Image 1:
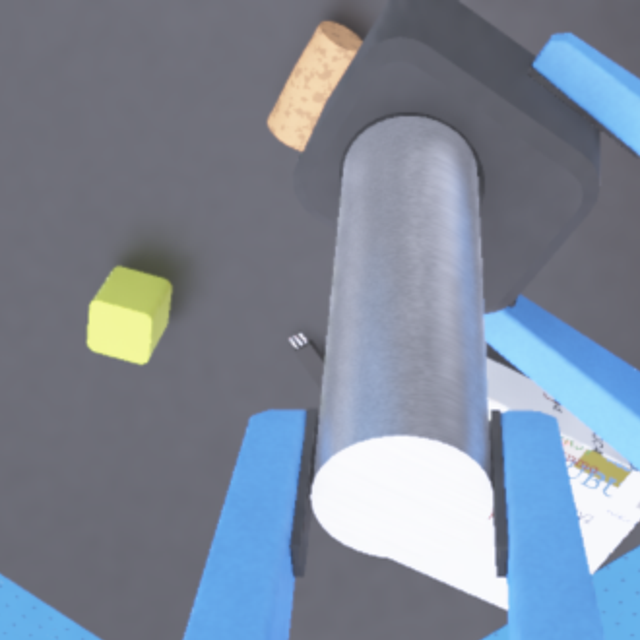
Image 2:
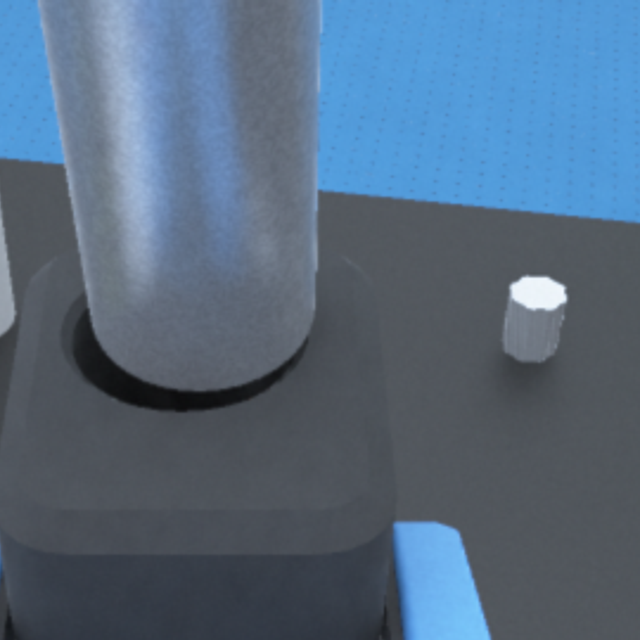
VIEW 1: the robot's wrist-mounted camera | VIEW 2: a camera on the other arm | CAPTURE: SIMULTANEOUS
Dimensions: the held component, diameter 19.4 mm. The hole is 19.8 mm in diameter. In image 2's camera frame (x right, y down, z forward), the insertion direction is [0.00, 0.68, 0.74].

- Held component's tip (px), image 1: [410, 176]
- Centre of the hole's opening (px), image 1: [411, 182]
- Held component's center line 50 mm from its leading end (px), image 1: [404, 416]
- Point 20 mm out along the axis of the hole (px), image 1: [392, 250]
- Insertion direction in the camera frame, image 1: [0.12, -0.64, 0.76]
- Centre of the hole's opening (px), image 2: [184, 330]
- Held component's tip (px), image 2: [202, 305]
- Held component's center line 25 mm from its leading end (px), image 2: [184, 59]
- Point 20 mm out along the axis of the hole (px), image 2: [177, 121]
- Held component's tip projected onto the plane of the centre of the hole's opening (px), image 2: [203, 323]
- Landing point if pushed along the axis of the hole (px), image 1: [412, 170]

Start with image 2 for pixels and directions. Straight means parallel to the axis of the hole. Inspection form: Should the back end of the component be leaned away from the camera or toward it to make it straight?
The back end should be leaned 9° away from the camera.

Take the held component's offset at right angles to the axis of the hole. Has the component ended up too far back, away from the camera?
Yes

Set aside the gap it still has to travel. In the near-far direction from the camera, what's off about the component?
It's too far from the camera.
